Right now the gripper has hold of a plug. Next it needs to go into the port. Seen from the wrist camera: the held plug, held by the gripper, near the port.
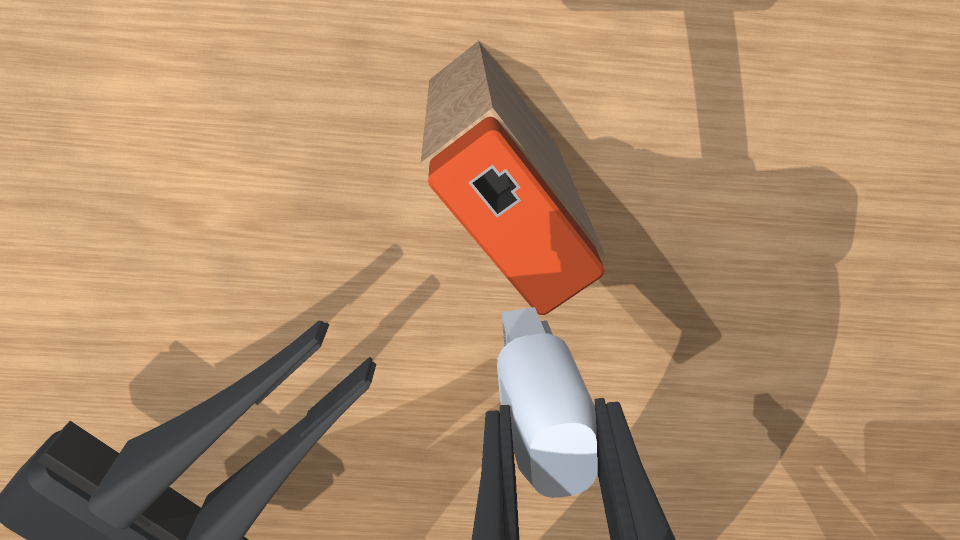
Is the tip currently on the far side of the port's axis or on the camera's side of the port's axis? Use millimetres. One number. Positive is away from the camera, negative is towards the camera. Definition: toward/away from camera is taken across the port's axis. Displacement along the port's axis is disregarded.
0.9

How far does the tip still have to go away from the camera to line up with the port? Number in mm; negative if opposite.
-0.9

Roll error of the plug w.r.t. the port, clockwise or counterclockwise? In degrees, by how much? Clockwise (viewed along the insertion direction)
32° clockwise

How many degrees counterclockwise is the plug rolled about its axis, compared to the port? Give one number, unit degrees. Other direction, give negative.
-32

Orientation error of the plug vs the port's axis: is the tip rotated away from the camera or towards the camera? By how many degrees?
2° towards

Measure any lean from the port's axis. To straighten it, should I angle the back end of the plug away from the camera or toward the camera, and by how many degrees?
Toward the camera, 2 degrees

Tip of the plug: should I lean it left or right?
Right.

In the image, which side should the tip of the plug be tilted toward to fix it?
Right

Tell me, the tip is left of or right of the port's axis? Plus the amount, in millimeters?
0.5 mm right

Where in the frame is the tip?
(519, 334)

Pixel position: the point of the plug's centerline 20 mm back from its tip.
(539, 391)

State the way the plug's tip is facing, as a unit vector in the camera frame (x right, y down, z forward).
[-0.13, -0.43, 0.90]

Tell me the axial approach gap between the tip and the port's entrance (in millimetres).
82.6

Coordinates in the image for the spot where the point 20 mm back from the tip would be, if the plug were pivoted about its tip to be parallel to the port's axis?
(529, 390)

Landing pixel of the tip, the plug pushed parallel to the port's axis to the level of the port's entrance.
(497, 194)
